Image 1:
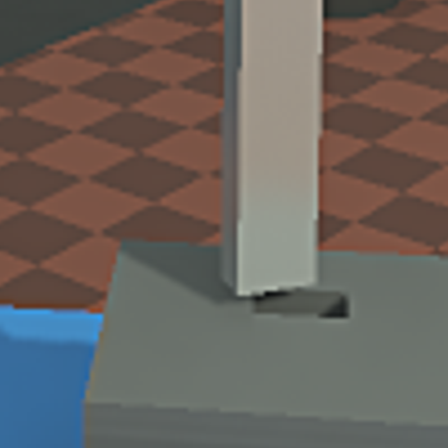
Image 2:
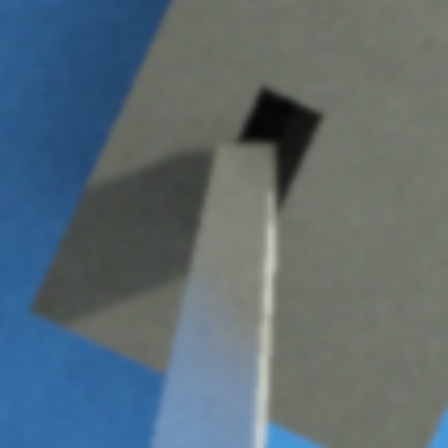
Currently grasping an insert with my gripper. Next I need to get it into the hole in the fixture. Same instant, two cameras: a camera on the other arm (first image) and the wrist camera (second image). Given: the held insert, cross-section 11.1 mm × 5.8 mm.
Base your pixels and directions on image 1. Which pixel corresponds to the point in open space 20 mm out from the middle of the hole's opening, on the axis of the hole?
(304, 164)
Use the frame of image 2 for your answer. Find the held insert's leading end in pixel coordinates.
(246, 197)
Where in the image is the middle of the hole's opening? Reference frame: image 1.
(300, 302)
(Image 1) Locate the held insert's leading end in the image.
(267, 280)
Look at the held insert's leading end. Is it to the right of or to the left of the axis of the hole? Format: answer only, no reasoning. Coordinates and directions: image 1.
Left
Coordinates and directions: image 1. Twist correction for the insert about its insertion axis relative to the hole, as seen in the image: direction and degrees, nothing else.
clockwise 24.8°
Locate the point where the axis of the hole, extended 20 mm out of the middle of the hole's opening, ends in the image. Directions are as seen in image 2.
(264, 205)
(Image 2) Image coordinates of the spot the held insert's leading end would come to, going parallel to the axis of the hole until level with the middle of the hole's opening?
(246, 190)
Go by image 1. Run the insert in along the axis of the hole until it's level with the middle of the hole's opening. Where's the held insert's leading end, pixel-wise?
(267, 299)
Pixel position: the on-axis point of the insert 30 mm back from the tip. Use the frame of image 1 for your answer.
(271, 70)
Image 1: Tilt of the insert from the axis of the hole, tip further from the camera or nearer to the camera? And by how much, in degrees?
0.0°
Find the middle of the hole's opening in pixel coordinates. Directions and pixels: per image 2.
(268, 153)
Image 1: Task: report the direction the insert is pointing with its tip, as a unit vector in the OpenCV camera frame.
[0.02, 0.96, 0.28]
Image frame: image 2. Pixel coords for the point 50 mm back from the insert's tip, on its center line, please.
(222, 384)
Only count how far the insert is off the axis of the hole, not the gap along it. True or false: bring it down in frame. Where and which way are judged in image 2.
False
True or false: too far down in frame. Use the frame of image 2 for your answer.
True
